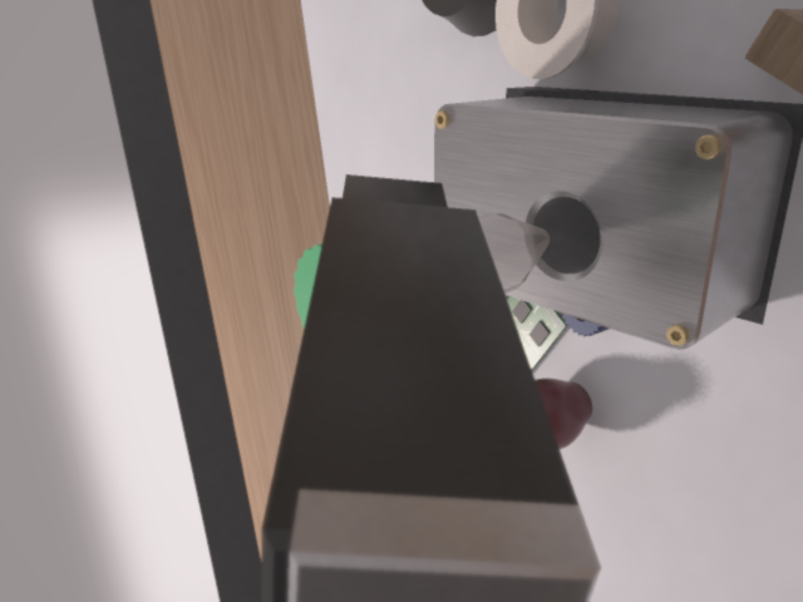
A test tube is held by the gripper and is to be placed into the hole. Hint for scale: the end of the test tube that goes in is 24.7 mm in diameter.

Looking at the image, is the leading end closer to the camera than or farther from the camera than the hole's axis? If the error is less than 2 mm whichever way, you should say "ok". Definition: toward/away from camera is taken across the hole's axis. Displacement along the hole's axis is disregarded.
Farther

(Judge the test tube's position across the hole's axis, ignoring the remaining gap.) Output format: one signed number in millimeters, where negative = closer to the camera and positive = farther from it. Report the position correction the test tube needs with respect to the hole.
-6

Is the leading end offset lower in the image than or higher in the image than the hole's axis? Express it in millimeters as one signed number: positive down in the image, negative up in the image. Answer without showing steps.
-2

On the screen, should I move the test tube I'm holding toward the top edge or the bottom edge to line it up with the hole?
bottom
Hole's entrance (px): (561, 237)
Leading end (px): (541, 238)
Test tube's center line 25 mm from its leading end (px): (492, 254)
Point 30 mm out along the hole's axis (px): (502, 256)
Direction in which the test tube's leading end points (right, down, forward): [0.73, -0.26, 0.64]
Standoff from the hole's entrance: 2 mm
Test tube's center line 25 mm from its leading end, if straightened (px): (492, 254)
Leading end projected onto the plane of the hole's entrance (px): (546, 236)
